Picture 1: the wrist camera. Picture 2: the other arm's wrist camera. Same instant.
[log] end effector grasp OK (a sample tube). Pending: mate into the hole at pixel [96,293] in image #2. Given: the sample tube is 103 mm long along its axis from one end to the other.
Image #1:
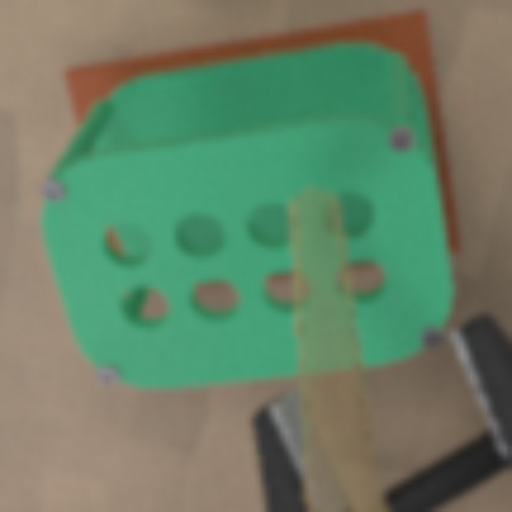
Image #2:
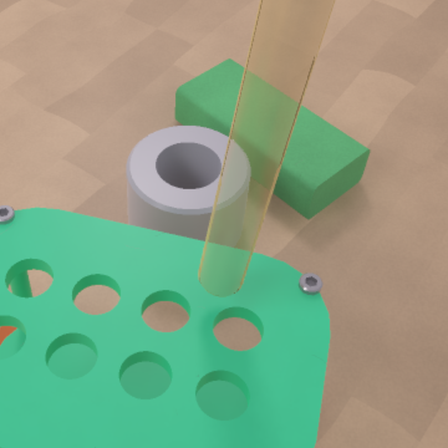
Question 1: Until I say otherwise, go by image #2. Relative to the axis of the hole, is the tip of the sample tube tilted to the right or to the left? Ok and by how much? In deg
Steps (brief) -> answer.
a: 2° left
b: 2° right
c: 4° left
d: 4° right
Tip at (220, 278)
50 mm back along its center line: (270, 97)
If it were straight, that would be at (244, 82)
The difference has a component of 23.8 px to the right
At about 6.81 px/mm, that's 23.8 / 6.81 = 3.5 mm
Its rear end leans asin(3.5 / 50) = 4° that way, so its tip points to the left
Final answer: c

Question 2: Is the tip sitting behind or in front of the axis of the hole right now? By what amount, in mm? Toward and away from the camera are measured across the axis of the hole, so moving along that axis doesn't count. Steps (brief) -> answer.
Image #2: tip at (220, 278), hole at (96, 293)
Image #1: tip at (314, 207), hole at (199, 235)
Let g be the gap along the axis, d the offset away from image #2's camera, and s the offset to the right in image #2
s ≈ 25.3 mm
In image #2 it looks 0.3 mm out along the axis: 0.57 g + 0.81 d - 0.12 s = 0.3
In image #1 it looks -11.3 mm out along the axis: 0.48 g - 0.65 d - 0.59 s = -11.3
Solving: g = 6.7 mm, d = -0.6 mm
Final answer: in front, 0.6 mm

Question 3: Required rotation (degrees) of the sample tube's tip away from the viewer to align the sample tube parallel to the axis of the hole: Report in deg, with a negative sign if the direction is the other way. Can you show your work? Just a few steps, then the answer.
Tip at (220, 278)
50 mm back along its center line: (270, 97)
If it were straight, that would be at (244, 82)
The difference has a component of 13.6 px toward the viewer
At about 4.41 px/mm, that's 13.6 / 4.41 = 3.1 mm
Its rear end leans asin(3.1 / 50) = 4° that way, so its tip points away from the viewer
Final answer: -4
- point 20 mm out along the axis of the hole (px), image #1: (184, 285)
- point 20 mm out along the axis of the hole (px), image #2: (90, 233)
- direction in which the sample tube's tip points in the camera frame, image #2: [-0.06, 0.61, 0.79]
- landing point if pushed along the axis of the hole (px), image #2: (217, 297)
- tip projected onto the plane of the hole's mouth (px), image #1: (315, 192)

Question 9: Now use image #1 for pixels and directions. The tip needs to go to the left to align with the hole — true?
yes

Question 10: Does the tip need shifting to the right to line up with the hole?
no
